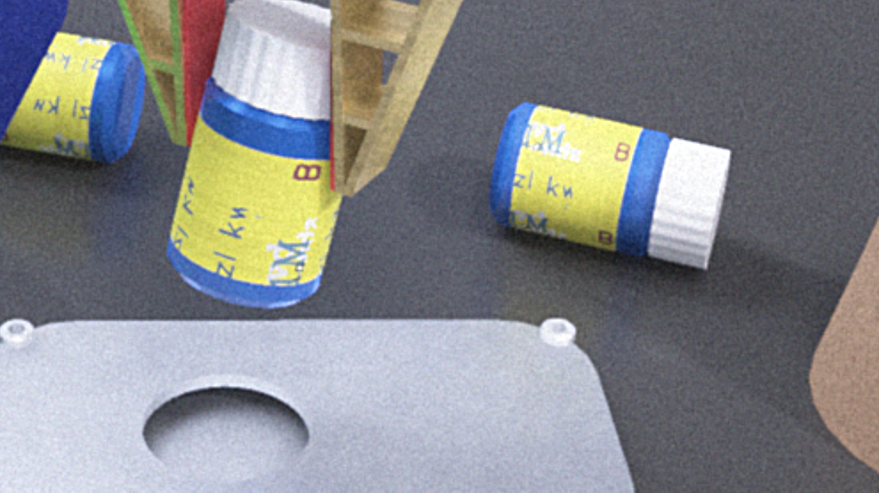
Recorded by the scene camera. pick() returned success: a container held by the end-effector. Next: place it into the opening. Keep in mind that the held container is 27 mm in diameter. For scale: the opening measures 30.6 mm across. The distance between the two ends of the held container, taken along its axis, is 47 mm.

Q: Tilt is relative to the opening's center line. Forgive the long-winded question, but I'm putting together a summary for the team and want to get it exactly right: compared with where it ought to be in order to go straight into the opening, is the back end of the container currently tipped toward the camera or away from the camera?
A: Away

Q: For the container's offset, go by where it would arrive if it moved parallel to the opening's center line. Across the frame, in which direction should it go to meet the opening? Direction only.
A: left

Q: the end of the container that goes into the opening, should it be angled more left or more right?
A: right

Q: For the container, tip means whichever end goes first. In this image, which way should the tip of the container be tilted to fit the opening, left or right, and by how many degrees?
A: Right, 11 degrees

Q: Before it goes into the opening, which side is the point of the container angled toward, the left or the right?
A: It's angled toward the left.
